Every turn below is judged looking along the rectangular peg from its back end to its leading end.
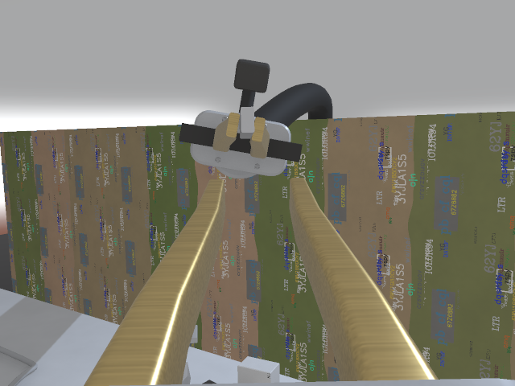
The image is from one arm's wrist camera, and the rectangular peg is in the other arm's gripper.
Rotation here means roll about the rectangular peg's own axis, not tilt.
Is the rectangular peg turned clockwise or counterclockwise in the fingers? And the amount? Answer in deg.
11.2 degrees clockwise
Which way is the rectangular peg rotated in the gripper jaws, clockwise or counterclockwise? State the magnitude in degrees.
11.2 degrees clockwise
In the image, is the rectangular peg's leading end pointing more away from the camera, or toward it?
toward
